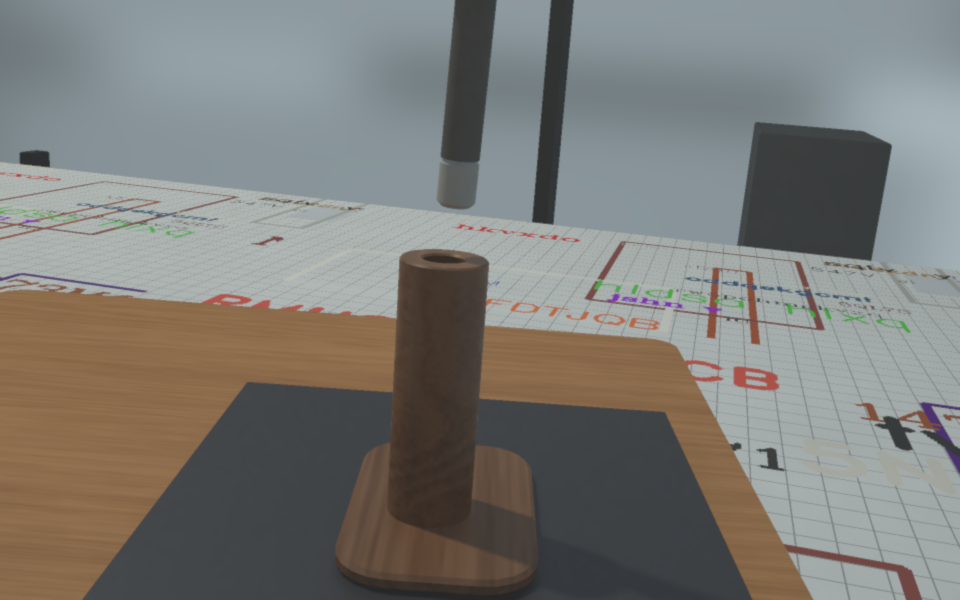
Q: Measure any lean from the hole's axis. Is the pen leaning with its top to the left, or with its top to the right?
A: Top to the right
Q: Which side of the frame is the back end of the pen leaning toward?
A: Right
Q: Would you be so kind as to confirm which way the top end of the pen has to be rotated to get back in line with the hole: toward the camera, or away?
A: Away
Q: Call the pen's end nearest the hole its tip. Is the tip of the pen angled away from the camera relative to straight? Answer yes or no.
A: yes
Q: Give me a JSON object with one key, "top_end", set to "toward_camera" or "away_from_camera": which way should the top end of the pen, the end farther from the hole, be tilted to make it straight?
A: {"top_end": "away_from_camera"}
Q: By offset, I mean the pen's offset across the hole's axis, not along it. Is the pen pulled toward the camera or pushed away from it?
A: pushed
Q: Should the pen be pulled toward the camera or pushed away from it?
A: pulled
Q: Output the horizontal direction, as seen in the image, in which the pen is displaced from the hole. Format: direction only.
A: right
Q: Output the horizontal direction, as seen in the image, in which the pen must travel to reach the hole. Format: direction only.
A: left
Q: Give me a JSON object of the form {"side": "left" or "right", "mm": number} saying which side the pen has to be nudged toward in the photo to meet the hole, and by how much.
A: {"side": "left", "mm": 1.7}
